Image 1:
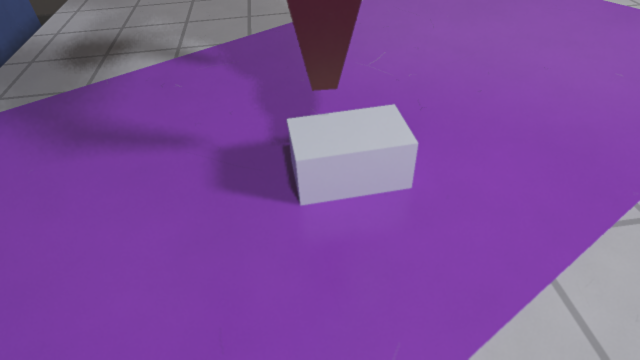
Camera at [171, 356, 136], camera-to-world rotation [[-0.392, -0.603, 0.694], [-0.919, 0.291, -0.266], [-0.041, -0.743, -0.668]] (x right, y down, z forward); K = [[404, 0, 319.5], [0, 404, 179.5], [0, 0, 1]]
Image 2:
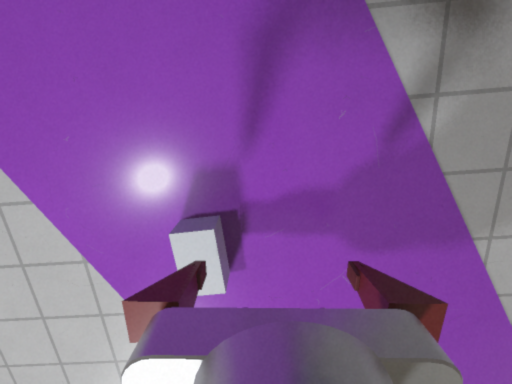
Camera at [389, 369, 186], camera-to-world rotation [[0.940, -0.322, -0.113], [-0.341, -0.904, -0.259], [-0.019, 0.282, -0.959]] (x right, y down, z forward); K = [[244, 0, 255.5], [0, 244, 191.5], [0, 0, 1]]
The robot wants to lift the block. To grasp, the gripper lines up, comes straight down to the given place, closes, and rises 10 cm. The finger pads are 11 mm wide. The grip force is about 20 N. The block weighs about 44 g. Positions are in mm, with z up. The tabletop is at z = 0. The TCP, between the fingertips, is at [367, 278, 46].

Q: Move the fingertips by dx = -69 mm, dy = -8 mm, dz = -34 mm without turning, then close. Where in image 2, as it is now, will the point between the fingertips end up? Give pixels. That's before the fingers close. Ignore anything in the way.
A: [198, 276]

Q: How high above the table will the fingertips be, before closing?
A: 13 mm

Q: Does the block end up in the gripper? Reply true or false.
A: true

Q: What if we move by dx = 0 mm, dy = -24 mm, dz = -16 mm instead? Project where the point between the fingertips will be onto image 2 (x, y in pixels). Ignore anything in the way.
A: [285, 282]

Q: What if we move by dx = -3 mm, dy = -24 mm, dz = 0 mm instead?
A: [282, 297]

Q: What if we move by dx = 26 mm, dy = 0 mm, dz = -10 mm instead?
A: [311, 248]

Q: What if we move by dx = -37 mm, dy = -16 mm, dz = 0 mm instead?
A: [232, 302]

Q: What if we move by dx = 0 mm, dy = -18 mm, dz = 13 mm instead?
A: [287, 304]

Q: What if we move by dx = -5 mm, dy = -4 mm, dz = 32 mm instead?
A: [273, 310]

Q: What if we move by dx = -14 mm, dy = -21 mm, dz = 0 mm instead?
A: [267, 299]
